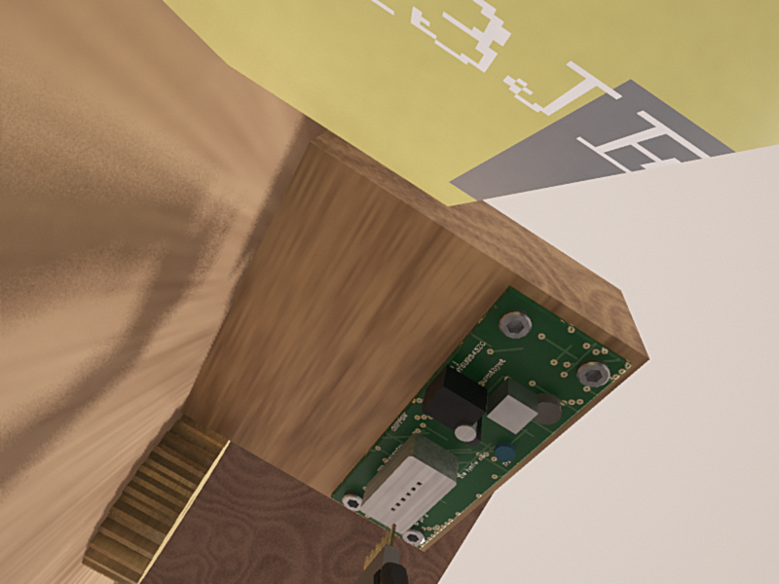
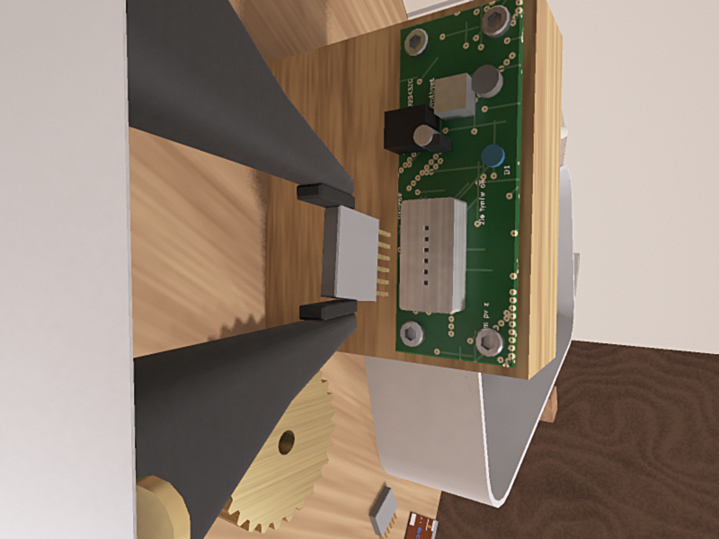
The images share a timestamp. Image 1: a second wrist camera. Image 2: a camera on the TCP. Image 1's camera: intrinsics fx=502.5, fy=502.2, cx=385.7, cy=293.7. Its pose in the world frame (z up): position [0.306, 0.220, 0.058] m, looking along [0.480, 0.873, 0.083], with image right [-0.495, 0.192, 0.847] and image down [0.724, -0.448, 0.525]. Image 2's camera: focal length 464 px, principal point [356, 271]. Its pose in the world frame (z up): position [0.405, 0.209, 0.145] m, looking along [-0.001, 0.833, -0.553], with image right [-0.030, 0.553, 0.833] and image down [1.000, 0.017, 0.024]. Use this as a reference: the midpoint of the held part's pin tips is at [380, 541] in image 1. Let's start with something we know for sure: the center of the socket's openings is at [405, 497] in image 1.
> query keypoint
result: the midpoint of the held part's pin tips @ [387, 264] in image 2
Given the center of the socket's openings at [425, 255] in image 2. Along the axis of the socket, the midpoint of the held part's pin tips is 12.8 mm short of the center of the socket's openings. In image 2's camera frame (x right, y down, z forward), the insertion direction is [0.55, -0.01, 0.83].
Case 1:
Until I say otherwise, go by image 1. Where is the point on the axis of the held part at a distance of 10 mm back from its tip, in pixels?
[373, 580]
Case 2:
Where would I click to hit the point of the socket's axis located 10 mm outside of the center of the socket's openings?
[398, 532]
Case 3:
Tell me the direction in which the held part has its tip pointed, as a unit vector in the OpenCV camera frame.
[0.15, -0.38, 0.91]
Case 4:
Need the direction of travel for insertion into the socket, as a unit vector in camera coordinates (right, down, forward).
[0.21, -0.47, 0.86]
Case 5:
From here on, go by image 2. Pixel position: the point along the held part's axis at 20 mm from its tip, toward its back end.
[331, 251]
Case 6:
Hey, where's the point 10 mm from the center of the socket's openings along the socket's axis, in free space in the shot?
[405, 254]
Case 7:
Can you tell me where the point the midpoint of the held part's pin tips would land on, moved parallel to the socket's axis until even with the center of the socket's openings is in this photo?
[414, 264]
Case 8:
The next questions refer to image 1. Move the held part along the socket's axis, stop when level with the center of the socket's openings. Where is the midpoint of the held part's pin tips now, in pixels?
[391, 496]
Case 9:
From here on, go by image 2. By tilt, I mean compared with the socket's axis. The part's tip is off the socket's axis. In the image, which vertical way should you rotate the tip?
Up
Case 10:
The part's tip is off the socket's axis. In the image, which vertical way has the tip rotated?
Down
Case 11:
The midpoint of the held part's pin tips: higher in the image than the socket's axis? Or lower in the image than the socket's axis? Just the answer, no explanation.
lower
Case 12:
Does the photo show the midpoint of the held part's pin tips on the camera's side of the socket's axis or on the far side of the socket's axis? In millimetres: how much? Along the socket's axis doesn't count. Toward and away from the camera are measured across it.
far side, 2.8 mm
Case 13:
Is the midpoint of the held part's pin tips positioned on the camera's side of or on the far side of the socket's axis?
far side
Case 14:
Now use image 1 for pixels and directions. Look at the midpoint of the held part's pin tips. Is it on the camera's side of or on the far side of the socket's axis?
far side
